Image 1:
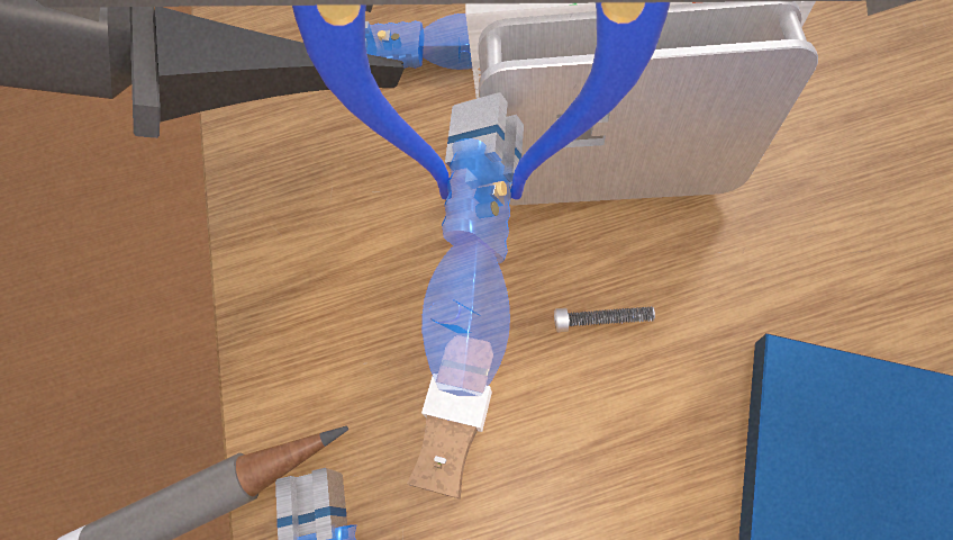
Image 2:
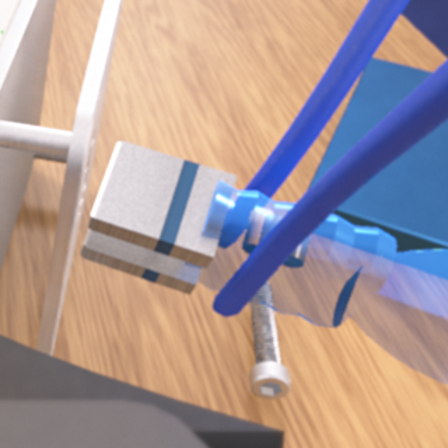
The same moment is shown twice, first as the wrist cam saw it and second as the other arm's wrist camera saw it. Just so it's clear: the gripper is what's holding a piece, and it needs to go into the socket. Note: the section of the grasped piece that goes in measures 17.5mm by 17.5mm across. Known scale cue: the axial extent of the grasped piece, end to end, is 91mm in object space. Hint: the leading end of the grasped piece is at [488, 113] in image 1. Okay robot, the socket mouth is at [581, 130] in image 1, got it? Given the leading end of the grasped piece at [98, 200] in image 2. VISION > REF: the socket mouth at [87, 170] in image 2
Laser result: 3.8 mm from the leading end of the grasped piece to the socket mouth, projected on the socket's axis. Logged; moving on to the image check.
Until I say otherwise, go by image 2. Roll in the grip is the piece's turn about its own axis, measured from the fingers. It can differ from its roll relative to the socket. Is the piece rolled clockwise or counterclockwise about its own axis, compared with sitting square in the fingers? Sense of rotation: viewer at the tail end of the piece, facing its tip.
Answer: Counterclockwise

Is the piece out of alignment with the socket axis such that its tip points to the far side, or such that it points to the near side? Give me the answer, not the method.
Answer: Far side

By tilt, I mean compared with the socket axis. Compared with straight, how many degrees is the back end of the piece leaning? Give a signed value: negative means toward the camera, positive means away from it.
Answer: -2°

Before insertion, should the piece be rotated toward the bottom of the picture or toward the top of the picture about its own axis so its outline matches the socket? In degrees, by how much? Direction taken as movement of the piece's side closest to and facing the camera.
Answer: Up, 24°

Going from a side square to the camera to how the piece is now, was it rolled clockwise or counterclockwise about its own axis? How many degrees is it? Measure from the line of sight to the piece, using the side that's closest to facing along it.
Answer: Clockwise, 30°

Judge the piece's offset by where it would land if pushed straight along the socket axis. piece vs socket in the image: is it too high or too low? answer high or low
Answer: low

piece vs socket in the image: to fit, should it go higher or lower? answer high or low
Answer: high

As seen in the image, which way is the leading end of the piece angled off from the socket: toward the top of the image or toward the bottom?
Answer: top

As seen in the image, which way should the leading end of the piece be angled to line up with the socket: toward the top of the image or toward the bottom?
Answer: bottom

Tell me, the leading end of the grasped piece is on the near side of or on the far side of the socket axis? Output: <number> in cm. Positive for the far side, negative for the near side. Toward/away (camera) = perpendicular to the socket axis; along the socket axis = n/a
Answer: -3.50

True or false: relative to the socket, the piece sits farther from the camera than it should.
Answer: False
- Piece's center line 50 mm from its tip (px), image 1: [474, 253]
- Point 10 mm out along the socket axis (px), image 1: [583, 153]
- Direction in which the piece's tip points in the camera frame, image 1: [0.09, -0.93, 0.35]
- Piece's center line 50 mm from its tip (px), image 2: [371, 288]
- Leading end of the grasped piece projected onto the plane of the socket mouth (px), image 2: [79, 196]
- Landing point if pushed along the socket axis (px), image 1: [488, 105]
